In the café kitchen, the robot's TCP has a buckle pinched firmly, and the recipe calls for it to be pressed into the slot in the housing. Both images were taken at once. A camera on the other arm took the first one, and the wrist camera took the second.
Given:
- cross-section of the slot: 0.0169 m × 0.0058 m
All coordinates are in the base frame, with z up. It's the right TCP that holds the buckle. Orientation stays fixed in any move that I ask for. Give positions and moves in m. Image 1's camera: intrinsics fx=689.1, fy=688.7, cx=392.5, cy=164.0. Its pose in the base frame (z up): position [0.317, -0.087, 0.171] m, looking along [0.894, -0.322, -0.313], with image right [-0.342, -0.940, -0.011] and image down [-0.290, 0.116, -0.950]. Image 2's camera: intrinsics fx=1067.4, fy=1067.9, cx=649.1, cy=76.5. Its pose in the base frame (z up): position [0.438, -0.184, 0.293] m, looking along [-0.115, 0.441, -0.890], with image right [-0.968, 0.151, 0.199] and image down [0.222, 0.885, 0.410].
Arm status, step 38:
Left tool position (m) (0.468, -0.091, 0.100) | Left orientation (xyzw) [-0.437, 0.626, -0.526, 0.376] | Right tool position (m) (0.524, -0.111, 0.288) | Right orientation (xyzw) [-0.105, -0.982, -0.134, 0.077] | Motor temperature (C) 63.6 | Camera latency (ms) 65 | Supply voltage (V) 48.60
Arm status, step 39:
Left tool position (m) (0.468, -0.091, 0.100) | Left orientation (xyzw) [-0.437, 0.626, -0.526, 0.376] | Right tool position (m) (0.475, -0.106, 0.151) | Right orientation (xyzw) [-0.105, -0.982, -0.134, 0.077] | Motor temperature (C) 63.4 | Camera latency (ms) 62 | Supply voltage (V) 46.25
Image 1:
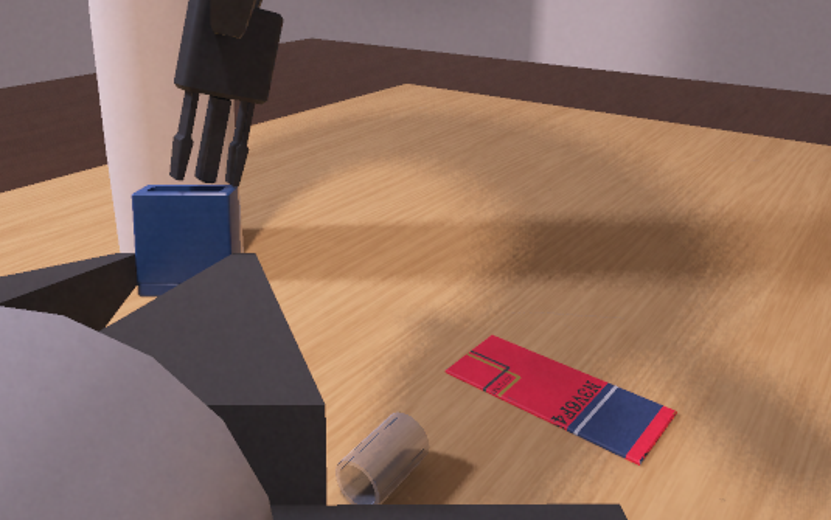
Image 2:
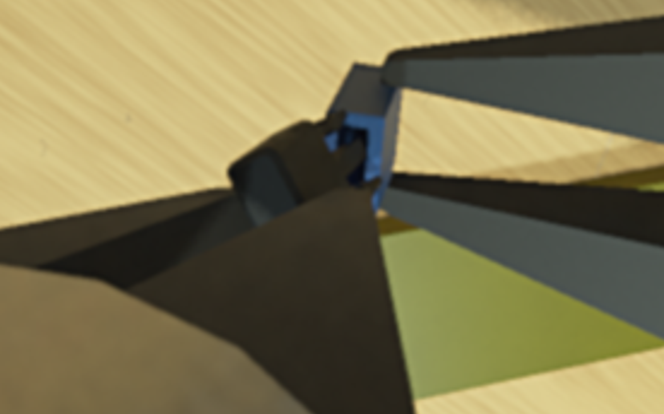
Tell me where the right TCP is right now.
(0.475, -0.106, 0.151)

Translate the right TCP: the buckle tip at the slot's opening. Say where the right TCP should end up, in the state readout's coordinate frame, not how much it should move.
(0.476, -0.102, 0.149)

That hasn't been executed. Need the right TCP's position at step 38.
(0.524, -0.111, 0.288)

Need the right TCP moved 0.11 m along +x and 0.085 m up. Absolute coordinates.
(0.585, -0.106, 0.236)
